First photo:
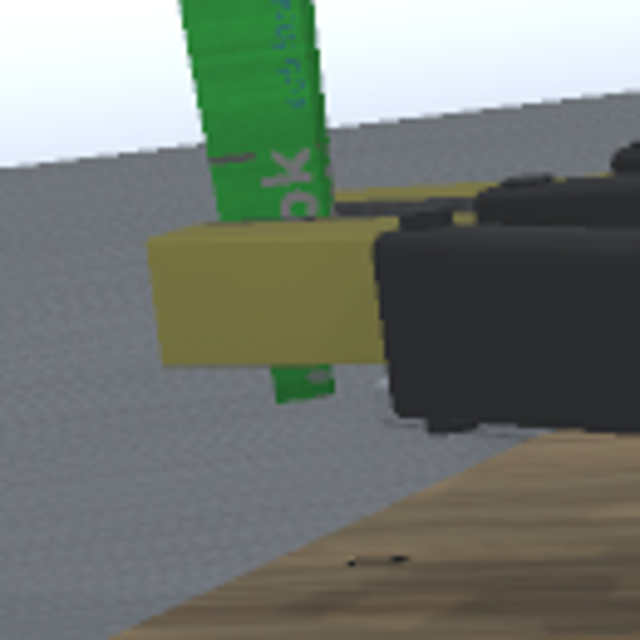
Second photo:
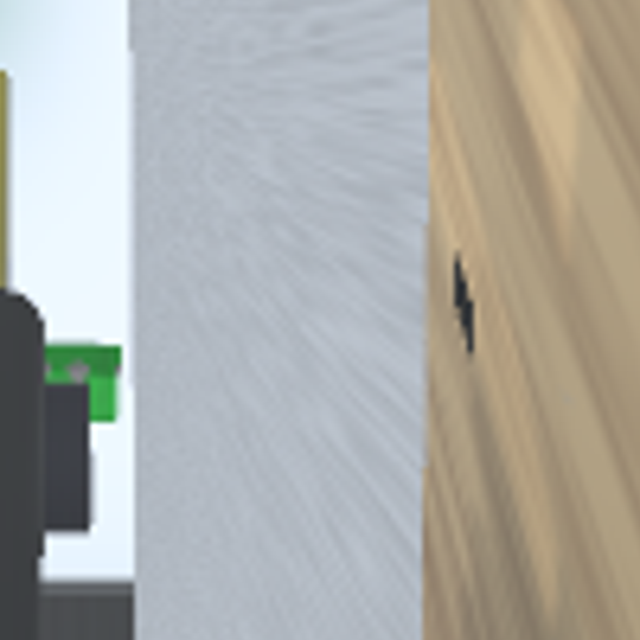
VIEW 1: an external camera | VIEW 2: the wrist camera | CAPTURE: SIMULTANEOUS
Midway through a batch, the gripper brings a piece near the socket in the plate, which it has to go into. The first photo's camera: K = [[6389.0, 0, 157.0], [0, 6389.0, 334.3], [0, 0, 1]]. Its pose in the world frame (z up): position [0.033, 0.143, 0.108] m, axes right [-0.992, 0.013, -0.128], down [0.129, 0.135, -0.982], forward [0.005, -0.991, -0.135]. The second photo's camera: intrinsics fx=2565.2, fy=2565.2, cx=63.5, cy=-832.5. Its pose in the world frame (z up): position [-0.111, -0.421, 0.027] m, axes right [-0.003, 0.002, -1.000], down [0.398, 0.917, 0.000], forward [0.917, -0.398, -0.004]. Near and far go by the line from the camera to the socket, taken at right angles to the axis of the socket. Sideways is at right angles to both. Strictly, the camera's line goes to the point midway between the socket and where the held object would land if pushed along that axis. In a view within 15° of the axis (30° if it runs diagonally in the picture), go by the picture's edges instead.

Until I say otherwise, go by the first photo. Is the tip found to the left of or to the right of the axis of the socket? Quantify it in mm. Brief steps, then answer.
Tip at [305, 398], socket at [377, 561]
Gap along the axis ≈ 15.9 mm
Pushed straight in, it lands at [328, 574]
Its miss has a component of 50.9 px left
Scale that way ≈ 11.23 px/mm
Offset = 50.9 / 11.23 = 4.5 mm
Answer: Left, 4.5 mm

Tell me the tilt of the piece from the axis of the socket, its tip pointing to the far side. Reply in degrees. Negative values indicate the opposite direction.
-2

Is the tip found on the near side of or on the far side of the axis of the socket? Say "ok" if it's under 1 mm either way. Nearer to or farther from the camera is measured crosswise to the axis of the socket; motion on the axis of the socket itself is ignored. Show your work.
The first photo: tip at [305, 398], socket at [377, 561]
The second photo: tip at [119, 382], socket at [464, 305]
Let g be the gap along the axis, d the offset away from the first photo's camera, and s the offset to the right in the first photo
s ≈ -4.5 mm
In the first photo it looks 15.0 mm out along the axis: 0.98 g + 0.17 d = 15.0
In the second photo it looks 3.3 mm across the axis (down is positive): -1.0 d + 0.03 s = 3.3
Solving: g = 15.9 mm, d = -3.4 mm
Answer: Near side

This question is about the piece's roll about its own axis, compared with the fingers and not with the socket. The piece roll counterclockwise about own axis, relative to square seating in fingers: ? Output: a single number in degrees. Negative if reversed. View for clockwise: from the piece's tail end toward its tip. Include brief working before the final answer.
Across its tip, its midline runs from [278, 402] to [333, 395]
Square in the fingers, that would run from [283, 400] to [328, 397]
So it's rolled about 24° counterclockwise
Answer: +24

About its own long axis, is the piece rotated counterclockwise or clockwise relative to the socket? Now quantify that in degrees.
Counterclockwise, 14 degrees
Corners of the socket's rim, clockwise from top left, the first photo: [342, 565], [355, 558], [413, 556], [400, 563]
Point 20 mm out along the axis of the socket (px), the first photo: [350, 341]
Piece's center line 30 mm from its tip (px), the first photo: [255, 64]
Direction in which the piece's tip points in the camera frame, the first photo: [0.15, 0.98, 0.11]
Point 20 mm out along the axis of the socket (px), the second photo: [31, 305]
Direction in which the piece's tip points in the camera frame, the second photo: [1.00, 0.02, -0.03]
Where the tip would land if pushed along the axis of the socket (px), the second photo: [454, 381]
